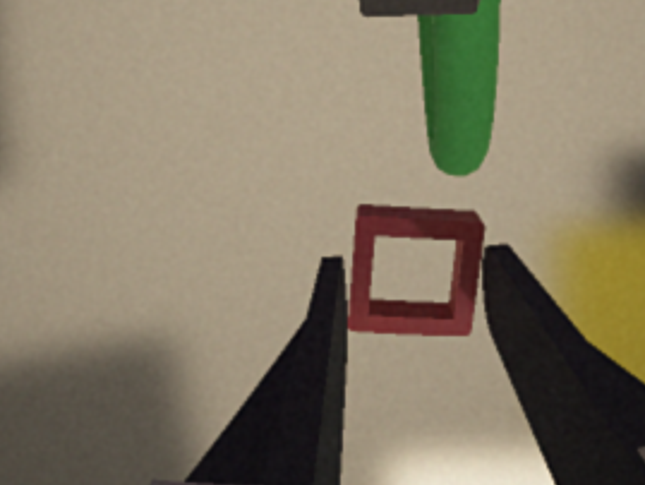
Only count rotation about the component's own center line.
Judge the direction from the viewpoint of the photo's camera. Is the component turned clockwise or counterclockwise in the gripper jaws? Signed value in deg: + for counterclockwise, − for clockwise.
-8
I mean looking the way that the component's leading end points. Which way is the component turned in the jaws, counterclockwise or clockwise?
Clockwise
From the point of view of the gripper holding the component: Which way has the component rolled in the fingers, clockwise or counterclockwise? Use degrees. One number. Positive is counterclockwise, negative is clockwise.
-8
